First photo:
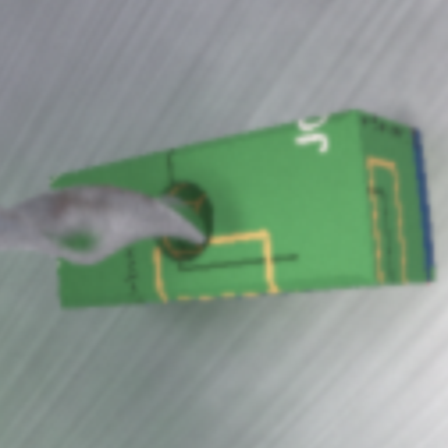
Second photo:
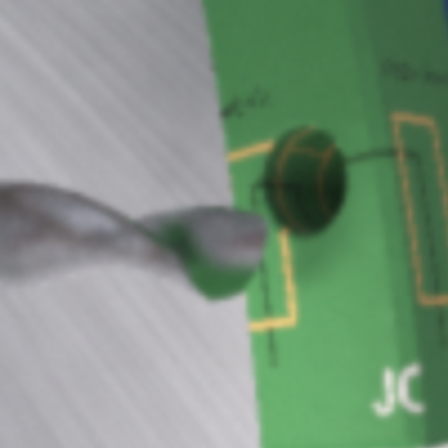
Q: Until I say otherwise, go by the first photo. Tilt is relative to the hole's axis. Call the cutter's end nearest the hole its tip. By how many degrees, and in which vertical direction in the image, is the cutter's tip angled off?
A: 4° up
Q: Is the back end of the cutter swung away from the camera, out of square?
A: Yes
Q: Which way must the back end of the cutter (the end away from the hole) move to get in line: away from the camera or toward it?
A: Toward it
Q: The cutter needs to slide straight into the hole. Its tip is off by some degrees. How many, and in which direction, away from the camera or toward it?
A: 5 degrees, toward the camera.
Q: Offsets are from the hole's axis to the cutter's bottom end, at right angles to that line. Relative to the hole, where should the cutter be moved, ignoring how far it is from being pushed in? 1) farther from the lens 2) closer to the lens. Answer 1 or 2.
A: 1
